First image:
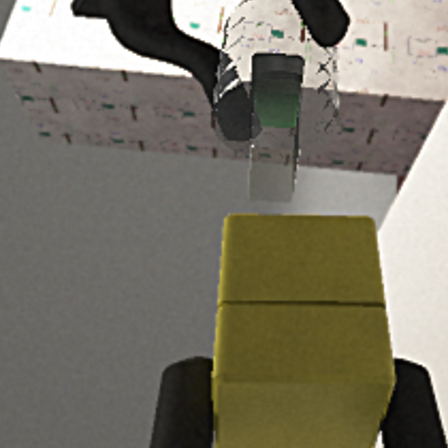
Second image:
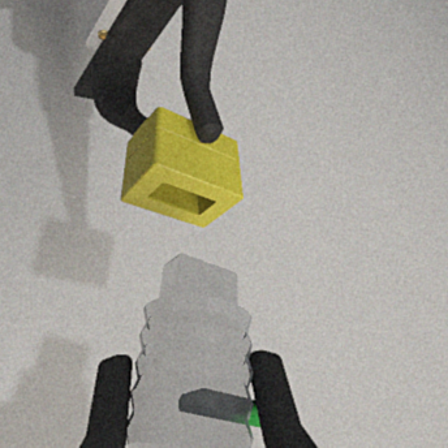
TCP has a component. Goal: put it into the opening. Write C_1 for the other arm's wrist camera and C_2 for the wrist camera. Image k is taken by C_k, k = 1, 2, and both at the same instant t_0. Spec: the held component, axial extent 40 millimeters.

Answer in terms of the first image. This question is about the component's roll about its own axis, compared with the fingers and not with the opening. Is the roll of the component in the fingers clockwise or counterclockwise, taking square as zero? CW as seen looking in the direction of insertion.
Clockwise

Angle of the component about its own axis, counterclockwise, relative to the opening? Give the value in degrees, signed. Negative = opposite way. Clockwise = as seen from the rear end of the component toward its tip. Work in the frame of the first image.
1.6

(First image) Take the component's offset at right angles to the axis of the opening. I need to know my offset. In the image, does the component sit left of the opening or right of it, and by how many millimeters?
Left of it, 3.8 mm

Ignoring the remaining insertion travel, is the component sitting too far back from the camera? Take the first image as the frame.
Yes.

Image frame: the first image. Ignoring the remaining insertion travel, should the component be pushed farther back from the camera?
No.

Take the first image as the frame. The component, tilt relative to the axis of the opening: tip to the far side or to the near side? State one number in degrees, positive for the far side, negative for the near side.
4.8

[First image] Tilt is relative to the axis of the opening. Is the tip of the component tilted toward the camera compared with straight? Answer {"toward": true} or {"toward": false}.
{"toward": false}

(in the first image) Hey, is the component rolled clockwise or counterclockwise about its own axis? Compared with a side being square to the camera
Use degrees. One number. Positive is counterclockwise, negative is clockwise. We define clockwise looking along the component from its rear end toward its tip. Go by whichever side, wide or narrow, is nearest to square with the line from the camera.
1.8
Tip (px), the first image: [272, 175]
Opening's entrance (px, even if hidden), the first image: [294, 273]
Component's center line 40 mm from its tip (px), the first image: [280, 31]
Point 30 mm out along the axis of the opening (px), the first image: [291, 134]
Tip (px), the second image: [201, 268]
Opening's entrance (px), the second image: [182, 199]
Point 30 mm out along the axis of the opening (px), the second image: [181, 296]
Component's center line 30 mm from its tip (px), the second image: [192, 394]
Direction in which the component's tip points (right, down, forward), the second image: [0.07, -0.73, 0.68]
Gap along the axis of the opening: 22.9 mm
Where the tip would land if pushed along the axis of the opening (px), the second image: [199, 198]
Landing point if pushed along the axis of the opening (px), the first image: [271, 286]

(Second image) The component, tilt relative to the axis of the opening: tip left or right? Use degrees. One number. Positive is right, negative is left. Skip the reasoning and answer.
5.2

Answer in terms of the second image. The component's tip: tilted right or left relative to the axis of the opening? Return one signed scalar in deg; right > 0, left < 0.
5.2
